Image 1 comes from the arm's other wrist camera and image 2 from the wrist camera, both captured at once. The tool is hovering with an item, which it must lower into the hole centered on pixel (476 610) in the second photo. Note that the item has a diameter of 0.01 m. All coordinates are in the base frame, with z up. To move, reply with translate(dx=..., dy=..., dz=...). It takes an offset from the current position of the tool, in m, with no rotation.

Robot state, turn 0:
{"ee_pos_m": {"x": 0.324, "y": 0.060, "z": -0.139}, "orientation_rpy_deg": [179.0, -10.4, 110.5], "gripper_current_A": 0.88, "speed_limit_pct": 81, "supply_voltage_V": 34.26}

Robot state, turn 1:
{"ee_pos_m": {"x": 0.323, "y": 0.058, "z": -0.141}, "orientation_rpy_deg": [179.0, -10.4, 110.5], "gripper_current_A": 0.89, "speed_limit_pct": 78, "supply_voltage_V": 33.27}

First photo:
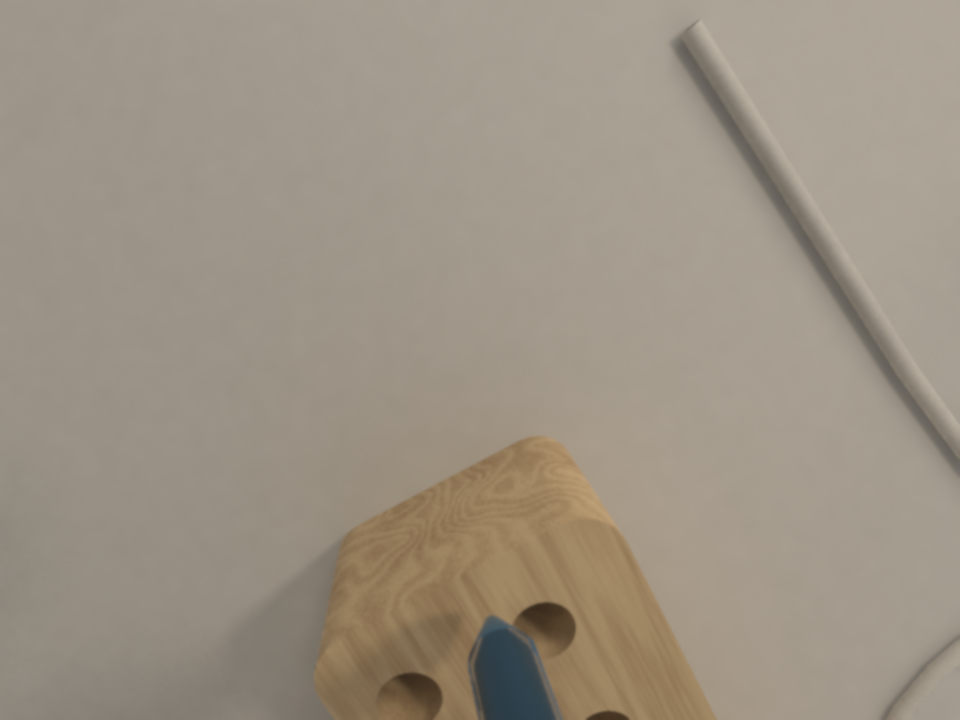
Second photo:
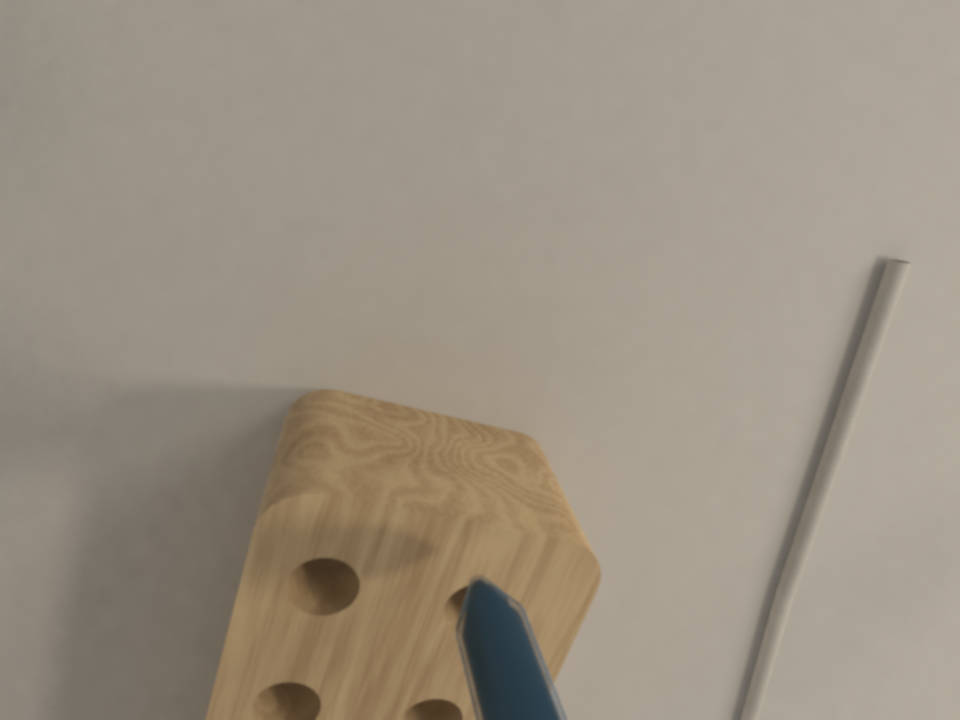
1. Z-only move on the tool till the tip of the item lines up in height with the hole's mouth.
translate(dx=0.000, dy=0.000, dz=-0.008)
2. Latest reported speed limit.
78%
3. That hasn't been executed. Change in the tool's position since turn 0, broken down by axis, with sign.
{"x": -0.001, "y": -0.002, "z": -0.002}
